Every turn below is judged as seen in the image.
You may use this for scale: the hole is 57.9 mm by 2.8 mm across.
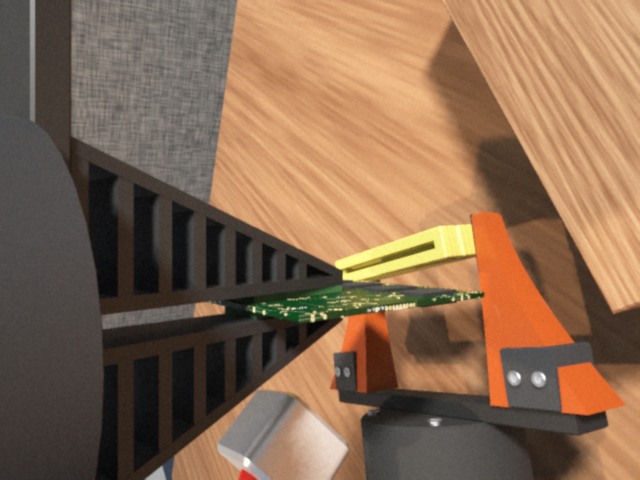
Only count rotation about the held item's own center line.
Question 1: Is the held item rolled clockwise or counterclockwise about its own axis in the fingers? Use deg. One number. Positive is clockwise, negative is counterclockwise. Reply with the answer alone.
0
